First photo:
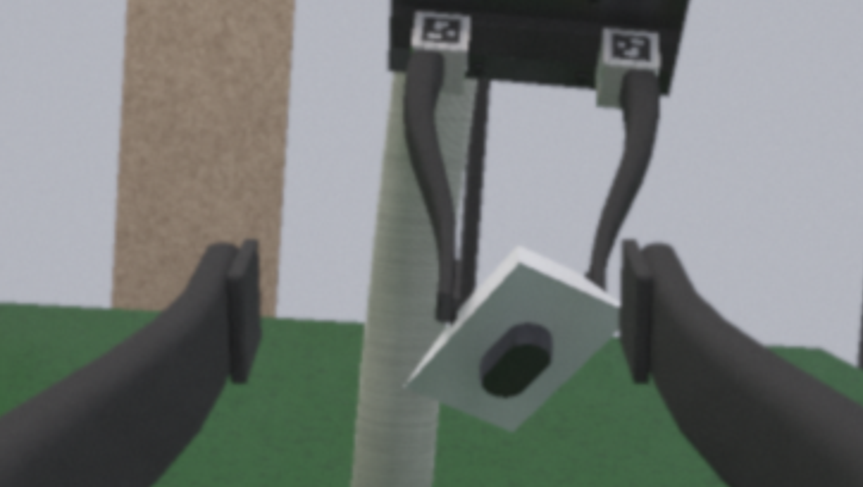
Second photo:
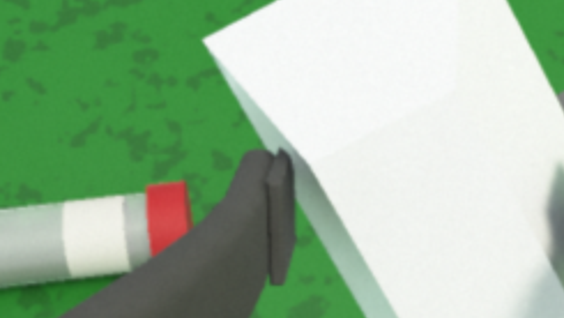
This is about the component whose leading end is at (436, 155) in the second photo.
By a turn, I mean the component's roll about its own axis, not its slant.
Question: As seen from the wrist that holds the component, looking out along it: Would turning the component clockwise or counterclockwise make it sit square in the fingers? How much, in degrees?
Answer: 27° clockwise
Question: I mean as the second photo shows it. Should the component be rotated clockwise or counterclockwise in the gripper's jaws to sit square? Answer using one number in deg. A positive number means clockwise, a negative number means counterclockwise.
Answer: 27
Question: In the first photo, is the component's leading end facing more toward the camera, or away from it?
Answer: Toward
